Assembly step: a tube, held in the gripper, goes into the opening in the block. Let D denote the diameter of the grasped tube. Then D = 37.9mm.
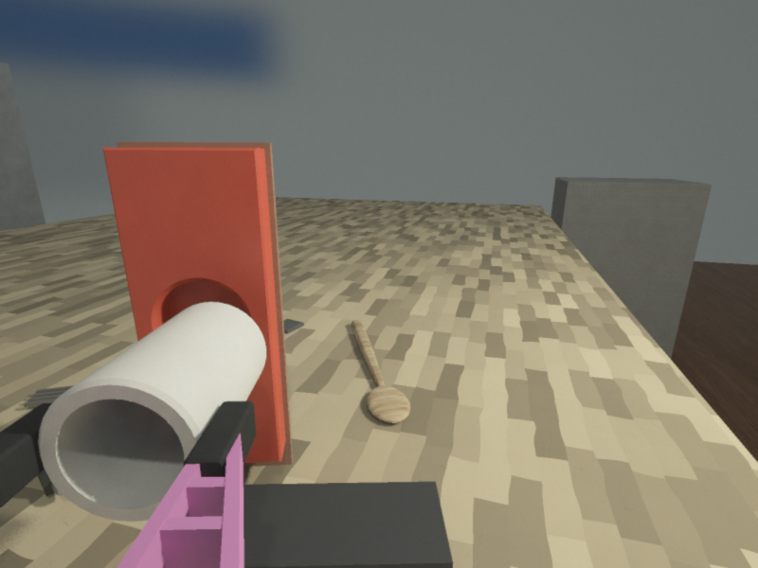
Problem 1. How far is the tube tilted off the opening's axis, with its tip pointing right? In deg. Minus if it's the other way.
3
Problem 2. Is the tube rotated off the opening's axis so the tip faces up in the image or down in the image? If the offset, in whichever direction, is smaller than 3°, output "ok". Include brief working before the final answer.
Tip at (215, 350)
50 mm back along its center line: (150, 422)
If it were straight, that would be at (161, 433)
The difference has a component of 11.2 px up in the image
At about 3.3 px/mm, that's 11.2 / 3.3 = 3.4 mm
Its back end leans asin(3.4 / 50) = 4° that way, so its tip points down in the image
Final answer: Down
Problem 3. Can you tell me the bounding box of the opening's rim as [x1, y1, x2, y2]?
[156, 282, 248, 364]
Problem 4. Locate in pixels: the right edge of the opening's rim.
(247, 323)
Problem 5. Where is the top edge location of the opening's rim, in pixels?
(196, 282)
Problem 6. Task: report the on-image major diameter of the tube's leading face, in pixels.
103 px
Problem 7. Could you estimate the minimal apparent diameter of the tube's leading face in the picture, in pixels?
92 px
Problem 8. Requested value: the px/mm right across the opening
2.4
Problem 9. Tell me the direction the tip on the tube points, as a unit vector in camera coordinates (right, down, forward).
[-0.03, -0.24, 0.97]
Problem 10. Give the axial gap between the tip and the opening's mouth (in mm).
24.9 mm
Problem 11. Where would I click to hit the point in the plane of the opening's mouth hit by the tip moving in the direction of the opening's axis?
(232, 325)
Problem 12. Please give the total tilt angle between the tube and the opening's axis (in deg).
5°
